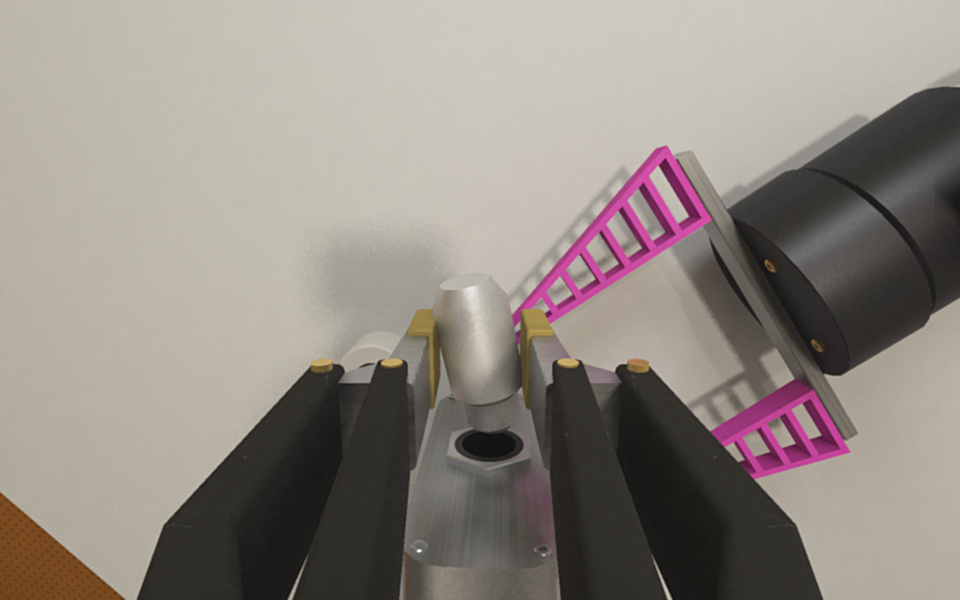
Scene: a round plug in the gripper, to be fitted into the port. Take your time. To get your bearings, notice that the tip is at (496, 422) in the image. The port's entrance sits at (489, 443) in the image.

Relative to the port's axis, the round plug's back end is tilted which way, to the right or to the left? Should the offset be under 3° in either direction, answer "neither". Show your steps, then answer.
Tip at (496, 422)
30 mm back along its center line: (477, 338)
If it were straight, that would be at (496, 334)
The difference has a component of 19.2 px to the left
At about 3.24 px/mm, that's 19.2 / 3.24 = 5.9 mm
Its back end leans asin(5.9 / 30) = 11° that way, so its tip points to the right
Final answer: Left
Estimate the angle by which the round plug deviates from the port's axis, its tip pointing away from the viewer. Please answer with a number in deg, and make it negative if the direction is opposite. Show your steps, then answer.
If it were straight, the round plug would be seen about 64° from end-on
It's seen about 59° from end-on
Its back end leans 64 - 59 = 5° toward the viewer, so its tip points away from the viewer
Final answer: 5
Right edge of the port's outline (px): (516, 444)
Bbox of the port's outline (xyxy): [462, 430, 516, 457]
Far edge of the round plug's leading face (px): (495, 412)
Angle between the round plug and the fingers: 85°
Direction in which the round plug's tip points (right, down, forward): [0.20, 0.93, 0.31]
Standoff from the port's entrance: 7.5 mm
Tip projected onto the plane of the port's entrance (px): (496, 443)
